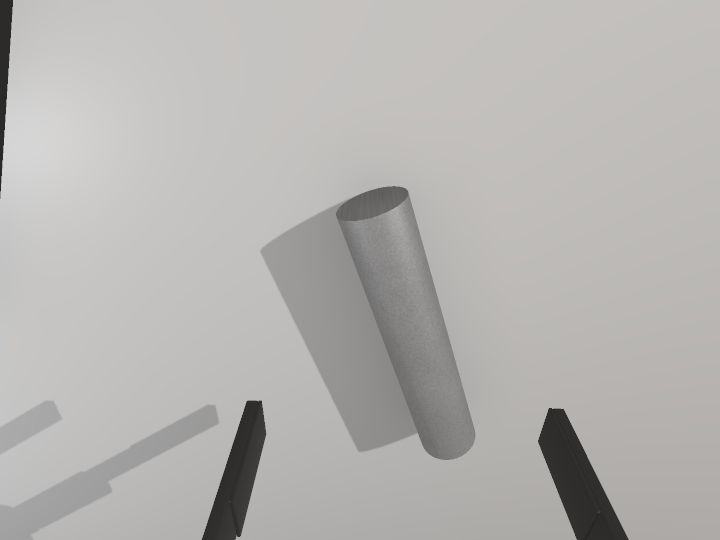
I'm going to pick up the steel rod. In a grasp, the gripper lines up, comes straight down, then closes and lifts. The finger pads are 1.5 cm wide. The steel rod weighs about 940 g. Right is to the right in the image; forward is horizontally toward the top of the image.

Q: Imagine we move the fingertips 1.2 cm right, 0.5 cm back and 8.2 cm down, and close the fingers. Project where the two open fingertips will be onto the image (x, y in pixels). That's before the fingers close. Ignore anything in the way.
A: (325, 290) and (506, 295)

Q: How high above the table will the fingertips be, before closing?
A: 1.3 cm

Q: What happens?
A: It swings in the fingers, since they grip too far from its center of mass.
